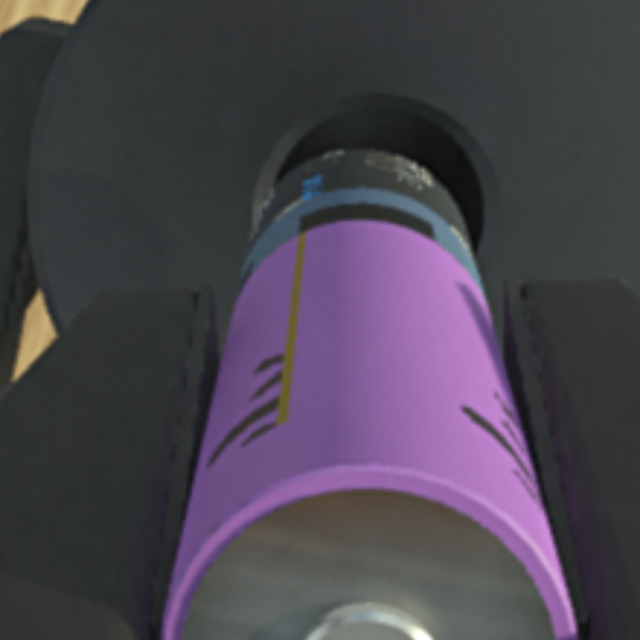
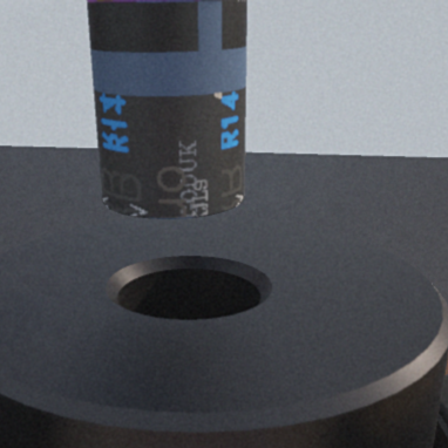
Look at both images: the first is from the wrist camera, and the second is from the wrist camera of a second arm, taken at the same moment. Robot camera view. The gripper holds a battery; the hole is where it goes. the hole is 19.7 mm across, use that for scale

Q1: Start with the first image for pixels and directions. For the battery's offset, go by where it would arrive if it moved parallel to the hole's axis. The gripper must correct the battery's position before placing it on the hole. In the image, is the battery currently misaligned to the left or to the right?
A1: To the left
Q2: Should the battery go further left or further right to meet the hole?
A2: right
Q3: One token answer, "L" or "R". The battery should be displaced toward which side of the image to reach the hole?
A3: R
